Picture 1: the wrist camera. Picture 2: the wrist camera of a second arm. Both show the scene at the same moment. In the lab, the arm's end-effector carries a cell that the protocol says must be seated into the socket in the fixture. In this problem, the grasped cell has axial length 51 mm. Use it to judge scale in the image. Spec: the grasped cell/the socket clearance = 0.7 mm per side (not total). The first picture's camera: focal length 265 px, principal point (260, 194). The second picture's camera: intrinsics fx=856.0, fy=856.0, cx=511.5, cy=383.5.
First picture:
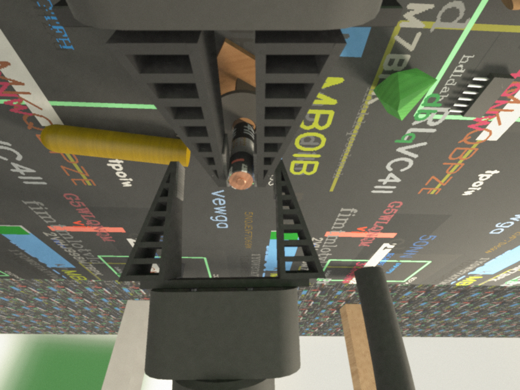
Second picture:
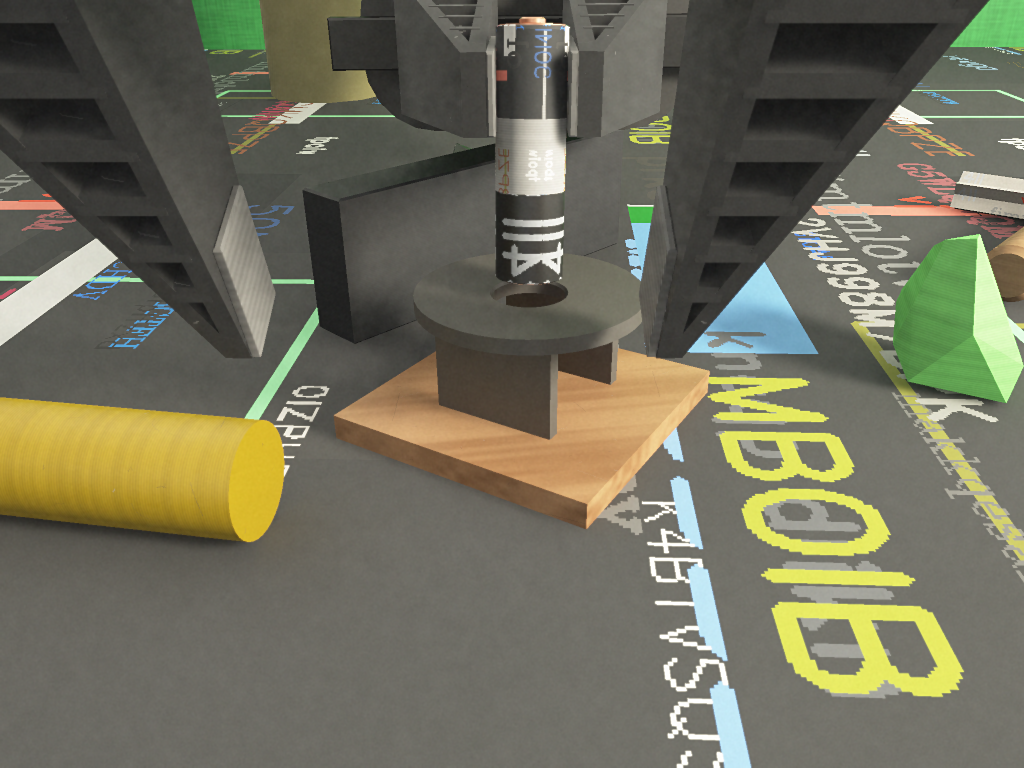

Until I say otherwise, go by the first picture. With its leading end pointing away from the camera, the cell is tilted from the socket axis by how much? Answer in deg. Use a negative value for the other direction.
8
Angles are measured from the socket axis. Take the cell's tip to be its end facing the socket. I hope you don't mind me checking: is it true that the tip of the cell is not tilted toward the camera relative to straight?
Yes
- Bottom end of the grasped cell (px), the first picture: (243, 131)
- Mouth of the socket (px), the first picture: (243, 128)
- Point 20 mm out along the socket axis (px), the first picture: (242, 148)
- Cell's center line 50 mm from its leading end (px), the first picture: (241, 180)
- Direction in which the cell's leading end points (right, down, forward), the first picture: [-0.01, -0.70, 0.71]
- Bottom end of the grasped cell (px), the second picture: (529, 277)
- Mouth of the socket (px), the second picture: (529, 292)
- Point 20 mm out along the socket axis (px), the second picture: (529, 201)
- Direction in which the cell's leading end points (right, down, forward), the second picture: [-0.01, 0.94, 0.35]
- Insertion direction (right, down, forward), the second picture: [0.01, 0.88, 0.47]
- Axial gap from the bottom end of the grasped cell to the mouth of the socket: 3.4 mm
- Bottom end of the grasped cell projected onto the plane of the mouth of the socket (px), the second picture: (529, 292)
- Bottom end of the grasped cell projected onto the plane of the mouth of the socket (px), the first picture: (243, 128)
